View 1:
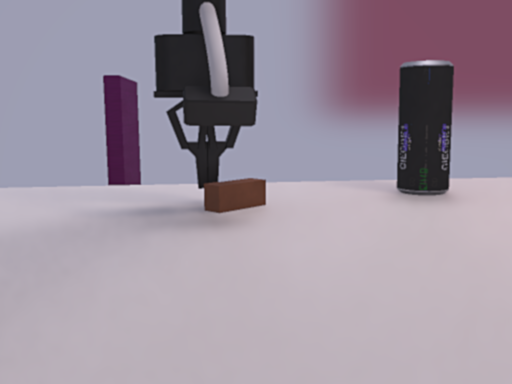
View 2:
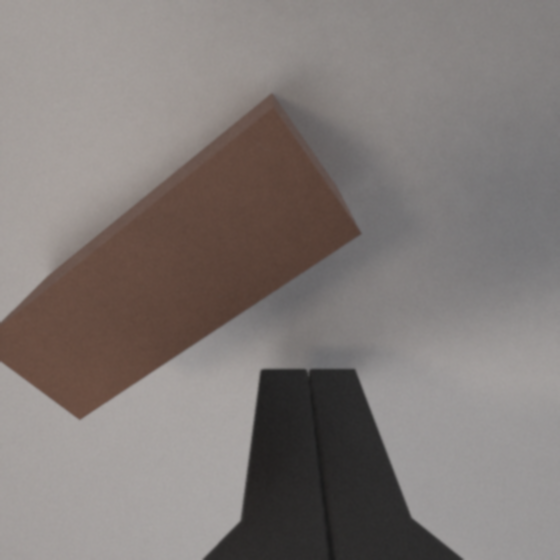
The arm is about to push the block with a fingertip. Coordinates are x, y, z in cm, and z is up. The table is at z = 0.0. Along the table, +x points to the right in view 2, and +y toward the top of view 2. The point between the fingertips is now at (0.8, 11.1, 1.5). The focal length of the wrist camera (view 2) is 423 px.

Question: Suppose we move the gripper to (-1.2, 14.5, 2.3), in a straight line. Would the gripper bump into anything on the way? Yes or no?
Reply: Yes
